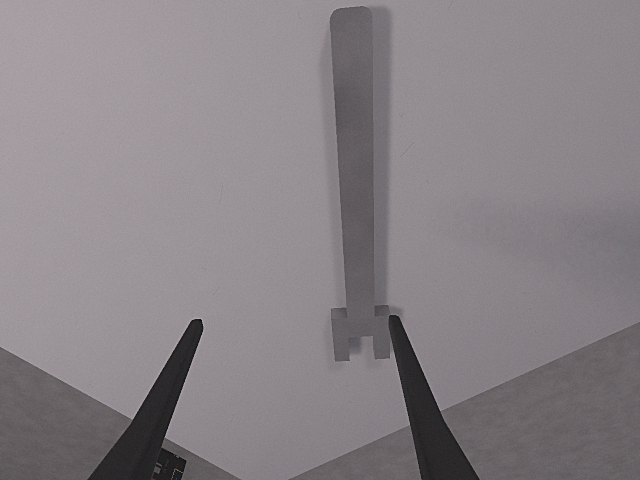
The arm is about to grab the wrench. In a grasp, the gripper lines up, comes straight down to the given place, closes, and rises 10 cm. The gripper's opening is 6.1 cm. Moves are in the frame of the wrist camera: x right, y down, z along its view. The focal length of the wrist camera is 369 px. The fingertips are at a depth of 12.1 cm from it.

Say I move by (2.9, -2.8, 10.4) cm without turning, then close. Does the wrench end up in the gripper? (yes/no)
no

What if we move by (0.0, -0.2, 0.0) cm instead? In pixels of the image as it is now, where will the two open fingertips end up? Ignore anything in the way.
(202, 316) and (388, 313)

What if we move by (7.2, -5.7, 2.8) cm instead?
(402, 168) and (553, 165)

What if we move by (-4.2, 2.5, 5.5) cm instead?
(150, 350) and (277, 347)

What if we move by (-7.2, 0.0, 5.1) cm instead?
(84, 298) and (214, 296)
